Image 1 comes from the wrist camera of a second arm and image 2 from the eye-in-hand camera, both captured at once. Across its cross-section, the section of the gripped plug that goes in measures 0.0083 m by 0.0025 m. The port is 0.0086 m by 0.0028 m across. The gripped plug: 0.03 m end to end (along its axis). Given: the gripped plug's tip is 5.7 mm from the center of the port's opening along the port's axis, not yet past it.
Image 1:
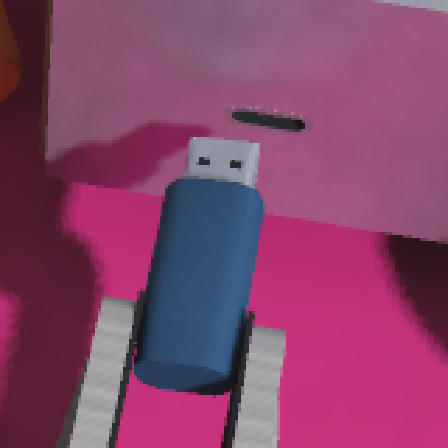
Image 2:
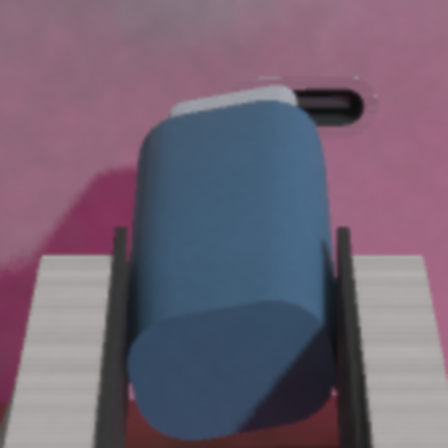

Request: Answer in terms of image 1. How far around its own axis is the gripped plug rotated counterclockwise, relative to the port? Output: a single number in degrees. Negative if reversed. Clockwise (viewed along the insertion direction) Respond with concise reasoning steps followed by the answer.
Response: Across its tip, its midline runs from [190, 140] to [261, 146]
Matched to the port, that would run from [190, 137] to [260, 150]
So it's rolled about 11° counterclockwise
So: 11
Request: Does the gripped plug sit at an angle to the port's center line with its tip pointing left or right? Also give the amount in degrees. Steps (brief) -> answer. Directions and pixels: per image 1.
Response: Tip at [225, 143]
20 mm back along its center line: [196, 298]
If it were straight, that would be at [202, 299]
The difference has a component of 6.0 px left
At about 9.15 px/mm, that's 6.0 / 9.15 = 0.7 mm
Its rear end leans asin(0.7 / 20) = 2° that way, so its tip points right
So: Right, 2°
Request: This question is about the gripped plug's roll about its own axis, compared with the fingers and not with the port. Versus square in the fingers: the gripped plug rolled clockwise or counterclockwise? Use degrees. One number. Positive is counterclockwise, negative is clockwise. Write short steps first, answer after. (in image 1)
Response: Across its tip, its midline runs from [190, 140] to [261, 146]
Square in the fingers, that would run from [190, 137] to [260, 150]
So it's rolled about 11° counterclockwise
So: 11
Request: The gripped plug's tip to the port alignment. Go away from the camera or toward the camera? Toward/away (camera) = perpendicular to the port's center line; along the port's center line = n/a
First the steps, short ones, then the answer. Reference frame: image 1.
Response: Image 1: tip at [225, 143], port at [268, 120]
Image 2: tip at [232, 109], port at [300, 107]
Let g be the gap along the axis, d the offset away from image 1's camera, and s the offset to the right in image 1
s ≈ -4.6 mm
In image 1 it looks 3.2 mm out along the axis: 0.86 g + 0.52 d + 0.01 s = 3.2
In image 2 it looks -0.5 mm out along the axis: 0.45 g + 0.89 d + 0.07 s = -0.5
Solving: g = 5.6 mm, d = -3.0 mm
So: Away
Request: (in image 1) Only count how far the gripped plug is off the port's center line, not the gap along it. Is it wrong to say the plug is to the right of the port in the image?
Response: Yes
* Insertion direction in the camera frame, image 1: [0.16, -0.88, 0.45]
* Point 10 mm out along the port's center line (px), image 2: [310, 179]
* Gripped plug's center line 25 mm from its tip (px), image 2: [232, 322]
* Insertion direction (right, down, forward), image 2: [-0.03, -0.36, 0.93]
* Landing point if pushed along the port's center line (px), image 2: [229, 70]
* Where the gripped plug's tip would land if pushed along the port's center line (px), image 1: [231, 101]
